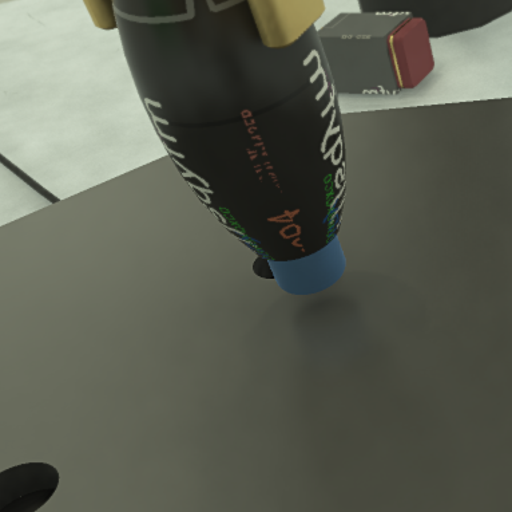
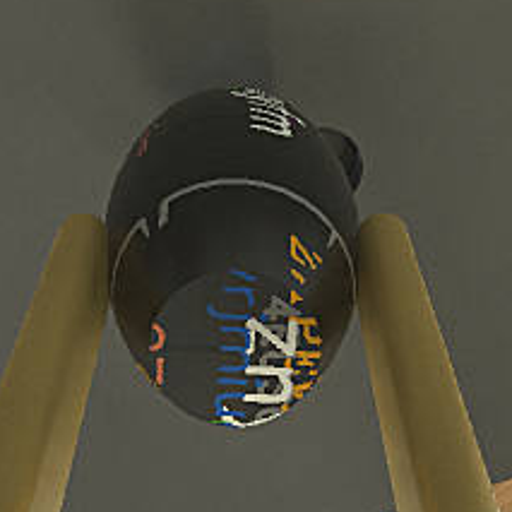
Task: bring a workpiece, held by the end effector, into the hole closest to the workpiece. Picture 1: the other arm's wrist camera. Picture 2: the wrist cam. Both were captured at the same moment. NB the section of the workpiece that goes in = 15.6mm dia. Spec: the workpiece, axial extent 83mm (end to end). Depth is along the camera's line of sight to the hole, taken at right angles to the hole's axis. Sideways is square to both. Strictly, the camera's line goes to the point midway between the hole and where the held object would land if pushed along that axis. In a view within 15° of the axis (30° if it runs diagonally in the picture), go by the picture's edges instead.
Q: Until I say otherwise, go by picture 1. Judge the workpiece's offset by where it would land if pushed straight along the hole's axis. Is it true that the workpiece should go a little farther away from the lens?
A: Yes
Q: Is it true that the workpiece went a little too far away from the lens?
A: No
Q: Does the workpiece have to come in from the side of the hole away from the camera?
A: No
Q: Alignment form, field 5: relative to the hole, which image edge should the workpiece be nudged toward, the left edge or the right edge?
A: Left edge
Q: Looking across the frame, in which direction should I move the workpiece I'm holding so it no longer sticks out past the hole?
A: To the left.
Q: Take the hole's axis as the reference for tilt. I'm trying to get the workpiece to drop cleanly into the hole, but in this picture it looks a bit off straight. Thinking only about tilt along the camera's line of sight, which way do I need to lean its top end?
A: Away from the camera
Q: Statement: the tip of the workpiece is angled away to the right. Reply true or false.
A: true
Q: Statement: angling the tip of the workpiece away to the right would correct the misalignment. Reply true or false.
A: false
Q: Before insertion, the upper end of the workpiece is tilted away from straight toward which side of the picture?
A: Left
